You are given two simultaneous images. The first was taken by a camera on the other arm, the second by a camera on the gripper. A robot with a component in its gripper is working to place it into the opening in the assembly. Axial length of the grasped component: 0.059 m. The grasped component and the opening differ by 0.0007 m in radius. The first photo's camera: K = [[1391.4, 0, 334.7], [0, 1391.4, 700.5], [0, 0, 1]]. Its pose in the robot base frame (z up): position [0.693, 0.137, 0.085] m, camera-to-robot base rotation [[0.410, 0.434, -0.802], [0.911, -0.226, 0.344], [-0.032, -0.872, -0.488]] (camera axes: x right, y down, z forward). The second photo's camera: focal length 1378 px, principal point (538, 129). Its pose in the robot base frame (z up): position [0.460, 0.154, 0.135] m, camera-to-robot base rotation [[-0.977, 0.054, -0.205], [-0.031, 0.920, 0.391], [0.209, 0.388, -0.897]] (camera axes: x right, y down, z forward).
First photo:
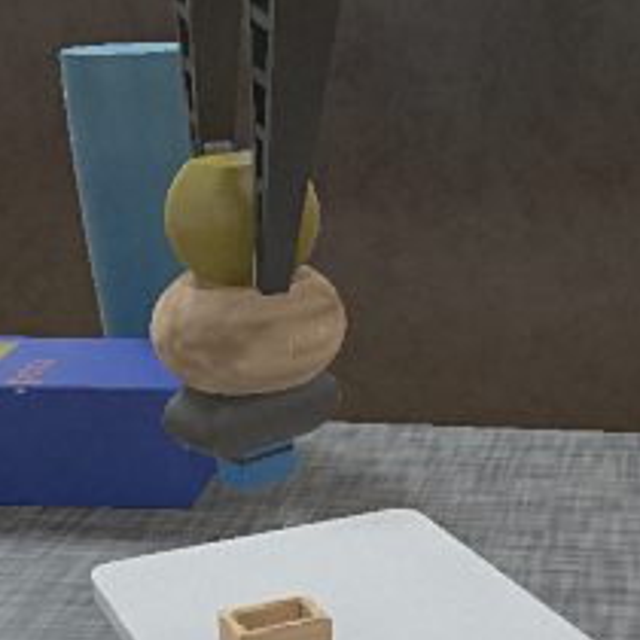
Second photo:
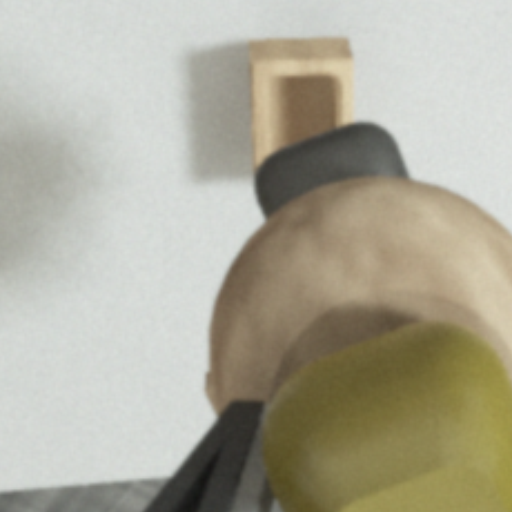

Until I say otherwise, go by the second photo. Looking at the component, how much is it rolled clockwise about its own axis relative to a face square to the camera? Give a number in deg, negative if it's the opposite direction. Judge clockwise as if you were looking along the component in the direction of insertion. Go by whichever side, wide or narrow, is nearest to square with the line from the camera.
-9
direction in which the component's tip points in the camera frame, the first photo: [0.03, 0.87, 0.49]
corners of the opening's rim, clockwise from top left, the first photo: (231, 612), (300, 598), (316, 614), (246, 629)
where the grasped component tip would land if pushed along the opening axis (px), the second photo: (341, 129)
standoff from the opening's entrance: 27 mm
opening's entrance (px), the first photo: (274, 613)

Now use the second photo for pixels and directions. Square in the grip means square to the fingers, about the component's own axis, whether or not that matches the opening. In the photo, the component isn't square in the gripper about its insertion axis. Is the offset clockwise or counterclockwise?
Counterclockwise
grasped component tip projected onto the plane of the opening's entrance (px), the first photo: (266, 604)

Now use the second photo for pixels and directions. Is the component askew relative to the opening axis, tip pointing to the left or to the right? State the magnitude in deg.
0 degrees
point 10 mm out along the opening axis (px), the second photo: (308, 160)

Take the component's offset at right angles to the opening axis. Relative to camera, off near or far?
Far

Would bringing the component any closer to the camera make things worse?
No
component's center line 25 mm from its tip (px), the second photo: (382, 330)
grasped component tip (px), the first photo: (258, 479)
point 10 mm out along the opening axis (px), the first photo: (271, 568)

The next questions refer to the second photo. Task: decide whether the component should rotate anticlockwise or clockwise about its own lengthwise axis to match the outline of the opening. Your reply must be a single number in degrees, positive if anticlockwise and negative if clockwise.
-20

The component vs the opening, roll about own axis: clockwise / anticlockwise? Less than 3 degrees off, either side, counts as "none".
anticlockwise
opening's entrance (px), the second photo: (303, 129)
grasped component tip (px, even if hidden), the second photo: (359, 219)

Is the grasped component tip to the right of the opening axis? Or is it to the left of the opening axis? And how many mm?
5 mm right

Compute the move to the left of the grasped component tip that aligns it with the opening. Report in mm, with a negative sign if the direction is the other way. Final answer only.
5

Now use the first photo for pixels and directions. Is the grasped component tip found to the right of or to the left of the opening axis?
left

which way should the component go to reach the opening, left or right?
right
